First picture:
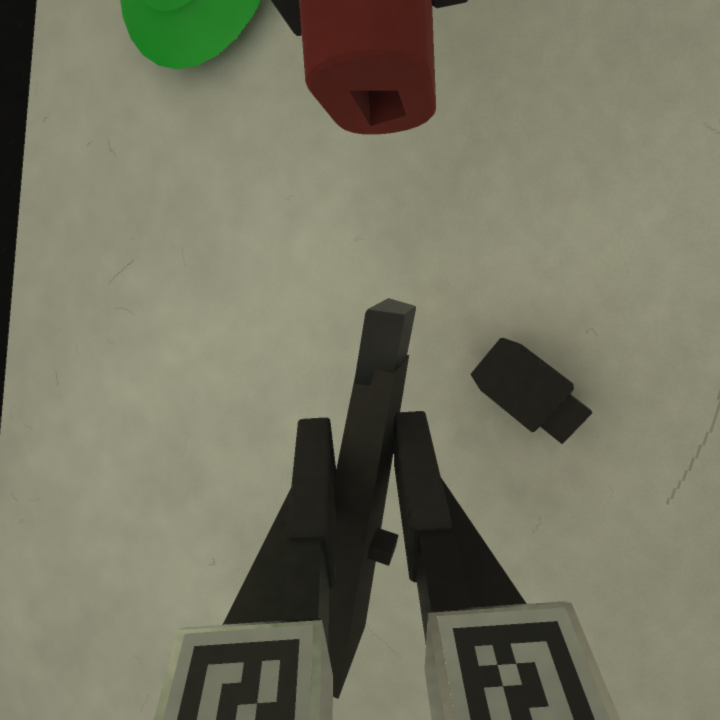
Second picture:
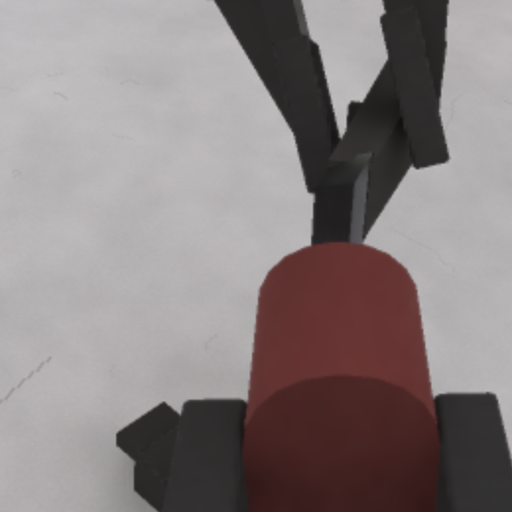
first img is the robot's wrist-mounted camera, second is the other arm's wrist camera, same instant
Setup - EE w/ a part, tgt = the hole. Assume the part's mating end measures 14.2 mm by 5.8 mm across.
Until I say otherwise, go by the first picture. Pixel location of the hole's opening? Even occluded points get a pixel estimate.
(381, 107)
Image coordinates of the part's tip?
(394, 306)
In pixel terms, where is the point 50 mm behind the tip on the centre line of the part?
(350, 550)
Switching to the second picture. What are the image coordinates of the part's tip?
(331, 225)
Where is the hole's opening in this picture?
(336, 368)
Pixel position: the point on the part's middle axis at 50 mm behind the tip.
(396, 119)
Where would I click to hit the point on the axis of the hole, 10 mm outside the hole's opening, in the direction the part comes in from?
(335, 315)
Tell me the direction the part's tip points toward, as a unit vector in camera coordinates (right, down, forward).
[-0.22, 0.45, -0.87]
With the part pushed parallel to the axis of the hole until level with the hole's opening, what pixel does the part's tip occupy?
(333, 368)
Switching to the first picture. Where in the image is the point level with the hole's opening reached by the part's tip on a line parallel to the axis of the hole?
(383, 106)
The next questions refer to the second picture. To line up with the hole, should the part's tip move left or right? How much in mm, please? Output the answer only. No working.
0 mm
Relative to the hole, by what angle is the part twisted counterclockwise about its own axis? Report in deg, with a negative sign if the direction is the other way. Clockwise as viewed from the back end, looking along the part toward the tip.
4
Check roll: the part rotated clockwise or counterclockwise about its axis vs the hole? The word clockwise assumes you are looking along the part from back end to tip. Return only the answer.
counterclockwise
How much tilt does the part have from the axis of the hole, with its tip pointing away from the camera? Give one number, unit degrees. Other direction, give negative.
-7
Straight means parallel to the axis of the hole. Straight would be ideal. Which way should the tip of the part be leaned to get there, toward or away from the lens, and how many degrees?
Away from the lens, 7°
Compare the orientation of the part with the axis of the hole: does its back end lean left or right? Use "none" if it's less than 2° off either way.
right
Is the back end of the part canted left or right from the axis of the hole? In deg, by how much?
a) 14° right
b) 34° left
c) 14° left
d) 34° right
a
